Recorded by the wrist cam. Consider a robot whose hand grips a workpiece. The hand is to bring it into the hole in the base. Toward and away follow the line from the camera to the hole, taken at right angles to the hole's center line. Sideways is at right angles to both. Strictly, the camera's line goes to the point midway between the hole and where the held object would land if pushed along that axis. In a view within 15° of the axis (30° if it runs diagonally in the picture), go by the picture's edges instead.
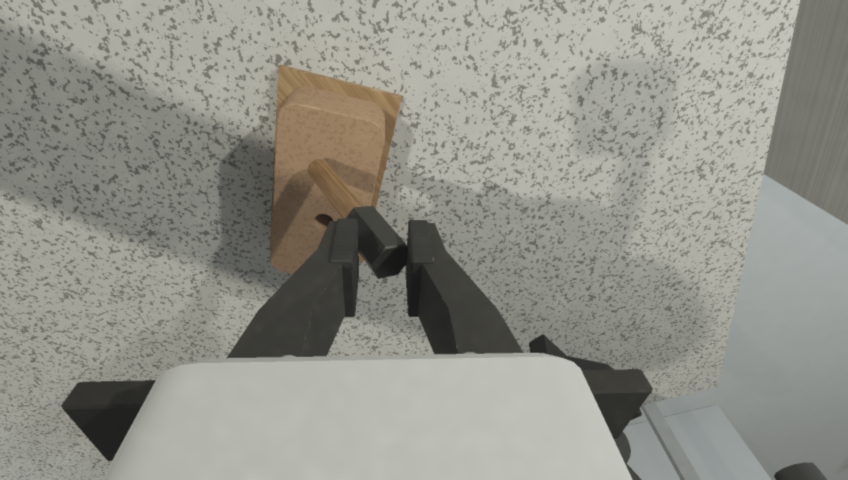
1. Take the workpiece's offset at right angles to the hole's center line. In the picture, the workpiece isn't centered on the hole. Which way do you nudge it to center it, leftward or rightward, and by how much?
Rightward, 8.9 mm
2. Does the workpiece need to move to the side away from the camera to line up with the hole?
Yes
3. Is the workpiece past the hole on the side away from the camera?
No
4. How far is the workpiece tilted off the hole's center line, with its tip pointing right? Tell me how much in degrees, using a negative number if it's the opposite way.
-27.2
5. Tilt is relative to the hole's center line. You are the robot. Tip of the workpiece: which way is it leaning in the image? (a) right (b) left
b
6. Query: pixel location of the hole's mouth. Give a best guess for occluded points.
(323, 222)
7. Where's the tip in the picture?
(318, 168)
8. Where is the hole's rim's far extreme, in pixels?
(321, 229)
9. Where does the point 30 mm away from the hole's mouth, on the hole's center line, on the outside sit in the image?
(315, 259)
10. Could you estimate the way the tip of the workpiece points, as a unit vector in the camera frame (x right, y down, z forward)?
[-0.53, -0.56, 0.63]
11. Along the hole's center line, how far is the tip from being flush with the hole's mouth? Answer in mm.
6.0 mm
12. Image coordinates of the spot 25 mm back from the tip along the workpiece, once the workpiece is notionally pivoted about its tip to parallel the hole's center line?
(309, 197)
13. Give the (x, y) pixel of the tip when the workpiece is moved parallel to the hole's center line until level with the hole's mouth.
(319, 163)
